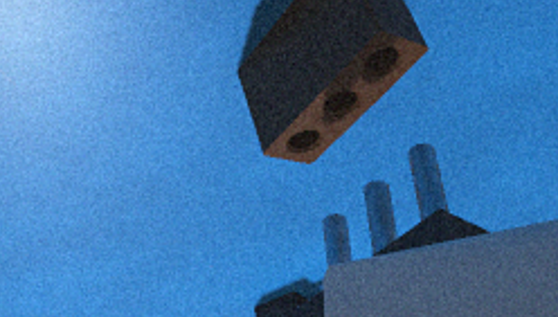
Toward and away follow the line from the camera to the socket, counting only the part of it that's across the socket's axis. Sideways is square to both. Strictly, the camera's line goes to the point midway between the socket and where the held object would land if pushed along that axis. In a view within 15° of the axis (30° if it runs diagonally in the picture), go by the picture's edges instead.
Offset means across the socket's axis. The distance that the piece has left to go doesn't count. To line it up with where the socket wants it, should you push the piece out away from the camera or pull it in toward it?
Pull in

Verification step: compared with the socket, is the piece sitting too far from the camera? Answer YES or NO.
YES

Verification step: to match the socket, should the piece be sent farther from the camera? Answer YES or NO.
NO

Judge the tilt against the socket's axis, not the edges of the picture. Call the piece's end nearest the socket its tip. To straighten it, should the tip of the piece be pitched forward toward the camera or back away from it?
The tip should be pitched forward toward the camera.

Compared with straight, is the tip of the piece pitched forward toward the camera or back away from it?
The tip is pitched back away from the camera.

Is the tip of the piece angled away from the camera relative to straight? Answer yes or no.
yes

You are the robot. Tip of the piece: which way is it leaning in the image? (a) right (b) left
a
